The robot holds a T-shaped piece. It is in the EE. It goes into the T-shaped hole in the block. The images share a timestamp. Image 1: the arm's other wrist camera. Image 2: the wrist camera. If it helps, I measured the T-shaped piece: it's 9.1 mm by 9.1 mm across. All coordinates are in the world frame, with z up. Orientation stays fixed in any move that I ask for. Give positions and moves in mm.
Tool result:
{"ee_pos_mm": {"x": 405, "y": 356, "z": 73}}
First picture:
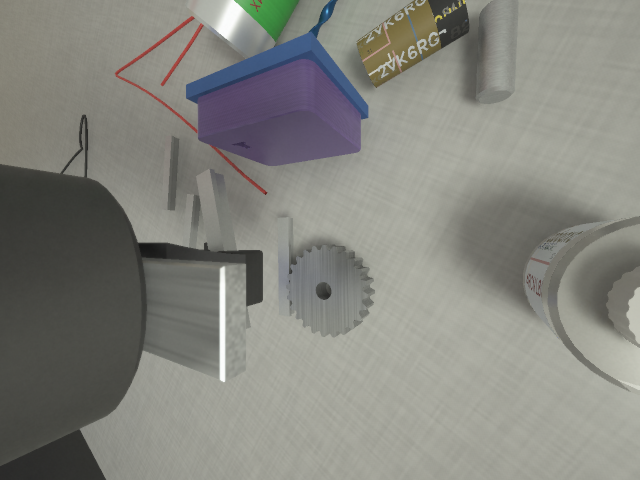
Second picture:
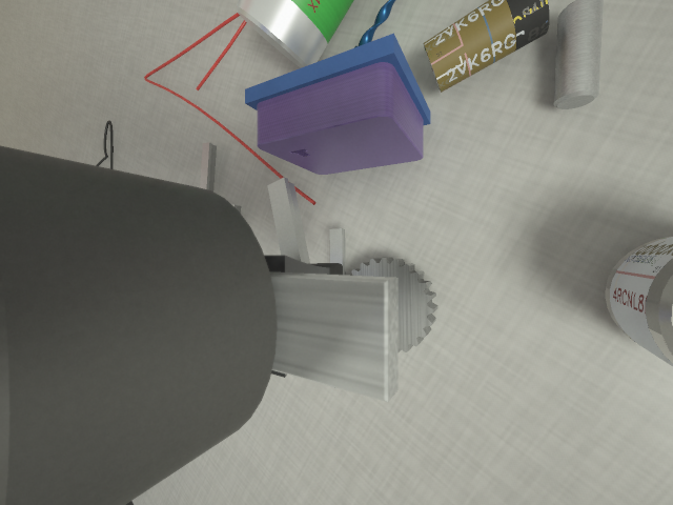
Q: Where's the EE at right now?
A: {"x": 405, "y": 356, "z": 73}
